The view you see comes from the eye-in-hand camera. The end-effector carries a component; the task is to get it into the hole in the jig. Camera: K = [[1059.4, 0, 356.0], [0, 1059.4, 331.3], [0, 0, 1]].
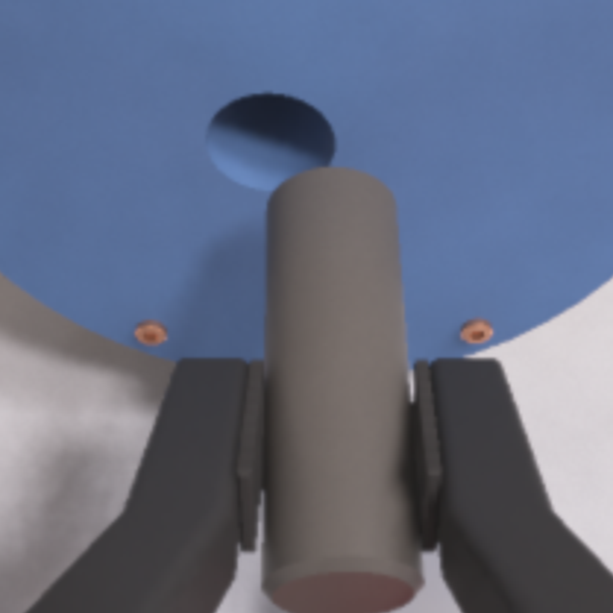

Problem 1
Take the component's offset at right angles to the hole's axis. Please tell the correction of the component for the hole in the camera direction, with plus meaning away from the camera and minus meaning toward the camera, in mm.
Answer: +3.9 mm
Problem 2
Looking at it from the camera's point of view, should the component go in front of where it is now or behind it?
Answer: behind
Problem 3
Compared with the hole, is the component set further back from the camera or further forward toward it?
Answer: Further forward
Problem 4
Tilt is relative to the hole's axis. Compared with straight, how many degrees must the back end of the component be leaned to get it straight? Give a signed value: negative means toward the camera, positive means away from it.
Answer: -4.4°
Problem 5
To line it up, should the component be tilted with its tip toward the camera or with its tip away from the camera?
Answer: Tilt it 4.4° with its tip away from the camera.
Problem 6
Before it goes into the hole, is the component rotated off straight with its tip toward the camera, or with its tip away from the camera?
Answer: It's rotated with its tip toward the camera.
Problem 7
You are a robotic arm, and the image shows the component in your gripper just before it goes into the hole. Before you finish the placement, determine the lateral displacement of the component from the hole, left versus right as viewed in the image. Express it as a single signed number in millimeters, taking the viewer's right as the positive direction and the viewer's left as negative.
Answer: +9.0 mm
